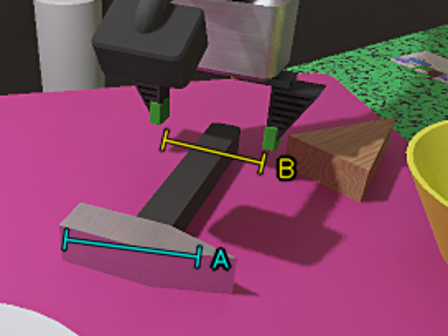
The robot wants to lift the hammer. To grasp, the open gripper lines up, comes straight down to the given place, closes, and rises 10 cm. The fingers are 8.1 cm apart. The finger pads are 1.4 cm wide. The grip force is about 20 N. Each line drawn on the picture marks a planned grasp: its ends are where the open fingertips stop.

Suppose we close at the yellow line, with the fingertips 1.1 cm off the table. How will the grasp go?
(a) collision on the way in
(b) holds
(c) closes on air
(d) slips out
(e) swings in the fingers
e
